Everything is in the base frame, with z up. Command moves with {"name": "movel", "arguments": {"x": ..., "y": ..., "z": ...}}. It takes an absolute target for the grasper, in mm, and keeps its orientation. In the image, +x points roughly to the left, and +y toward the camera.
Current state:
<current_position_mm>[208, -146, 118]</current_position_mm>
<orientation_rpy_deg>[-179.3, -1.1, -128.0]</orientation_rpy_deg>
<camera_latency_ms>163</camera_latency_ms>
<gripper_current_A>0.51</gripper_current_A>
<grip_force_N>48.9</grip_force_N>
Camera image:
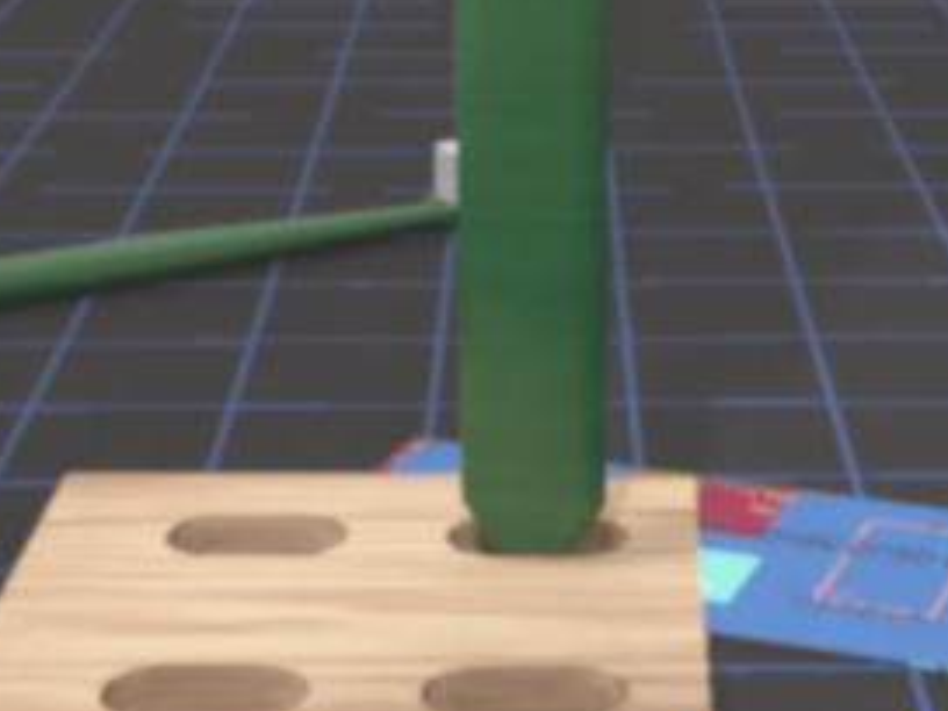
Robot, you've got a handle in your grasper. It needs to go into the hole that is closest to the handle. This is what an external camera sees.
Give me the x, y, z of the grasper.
[208, -146, 118]

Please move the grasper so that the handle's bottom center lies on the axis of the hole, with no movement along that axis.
{"name": "movel", "arguments": {"x": 208, "y": -150, "z": 118}}

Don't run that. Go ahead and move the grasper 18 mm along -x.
{"name": "movel", "arguments": {"x": 190, "y": -146, "z": 118}}
